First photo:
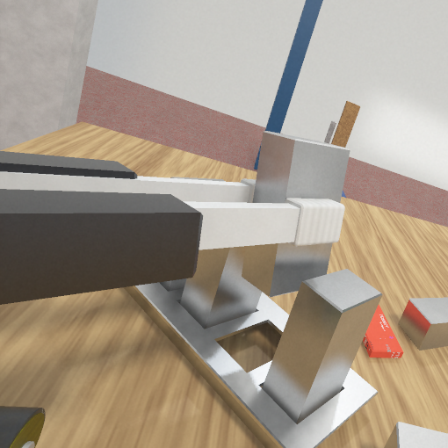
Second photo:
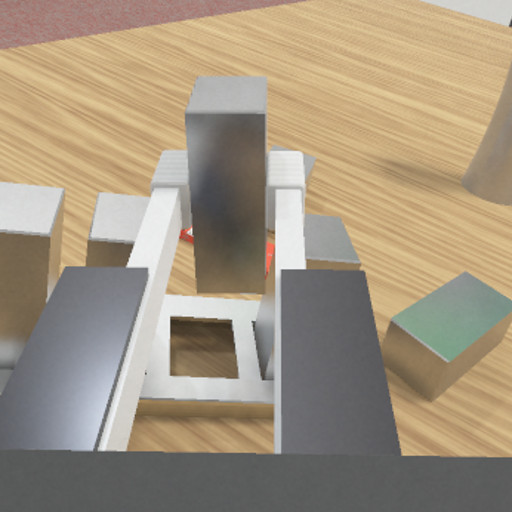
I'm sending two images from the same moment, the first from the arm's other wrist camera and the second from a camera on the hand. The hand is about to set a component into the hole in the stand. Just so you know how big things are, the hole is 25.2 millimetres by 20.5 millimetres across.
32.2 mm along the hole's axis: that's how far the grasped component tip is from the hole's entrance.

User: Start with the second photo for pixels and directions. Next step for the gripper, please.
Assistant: Swing the component's tail end 11 deg right and 3 deg away from the camera, pivoting on its lower end. Roll it 9 deg counterclockwise, as seen from its tail end. Move the component 4.1 mm left and 1.7 mm away from the camera. Then guide it straight in.
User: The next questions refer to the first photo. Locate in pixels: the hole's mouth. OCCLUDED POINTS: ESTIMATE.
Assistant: (258,343)
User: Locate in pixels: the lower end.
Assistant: (284,282)
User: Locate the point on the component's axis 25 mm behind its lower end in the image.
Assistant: (295,217)
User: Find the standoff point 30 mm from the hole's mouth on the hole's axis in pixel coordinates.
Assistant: (281,280)
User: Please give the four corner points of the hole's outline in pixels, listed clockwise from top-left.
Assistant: (214,339), (268,319), (299,346), (246,373)
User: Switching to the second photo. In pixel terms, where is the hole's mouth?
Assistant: (203,345)
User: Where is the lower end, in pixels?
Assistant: (233,267)
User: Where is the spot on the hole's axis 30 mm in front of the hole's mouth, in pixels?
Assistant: (219,267)
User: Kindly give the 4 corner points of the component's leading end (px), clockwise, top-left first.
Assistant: (207,244), (265,245), (263,294), (199,293)
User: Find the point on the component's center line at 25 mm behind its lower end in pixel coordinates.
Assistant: (231,192)
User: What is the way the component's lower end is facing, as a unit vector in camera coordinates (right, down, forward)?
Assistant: [0.00, 0.88, 0.47]
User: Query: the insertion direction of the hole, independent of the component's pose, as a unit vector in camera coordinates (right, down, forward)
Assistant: [-0.20, 0.88, 0.42]
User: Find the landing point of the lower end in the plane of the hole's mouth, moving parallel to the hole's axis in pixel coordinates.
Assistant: (215,352)
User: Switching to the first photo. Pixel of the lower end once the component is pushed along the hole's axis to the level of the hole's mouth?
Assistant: (259,351)
